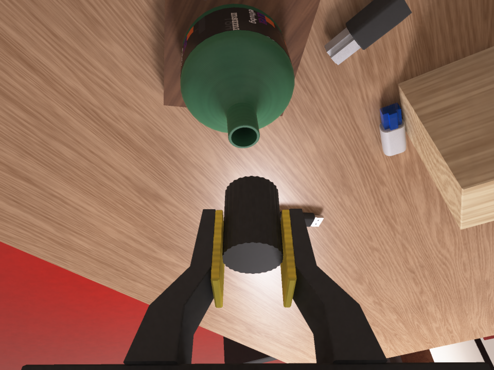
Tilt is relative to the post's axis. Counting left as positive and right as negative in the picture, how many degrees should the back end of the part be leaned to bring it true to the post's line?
-5°

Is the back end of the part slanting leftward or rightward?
It slants leftward.

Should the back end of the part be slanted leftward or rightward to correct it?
It should be slanted rightward.

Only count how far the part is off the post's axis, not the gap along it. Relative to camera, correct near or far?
Far

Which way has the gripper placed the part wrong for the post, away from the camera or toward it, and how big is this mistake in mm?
Toward the camera, 2.6 mm.

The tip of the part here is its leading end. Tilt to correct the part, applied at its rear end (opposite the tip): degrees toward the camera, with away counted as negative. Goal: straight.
-2°
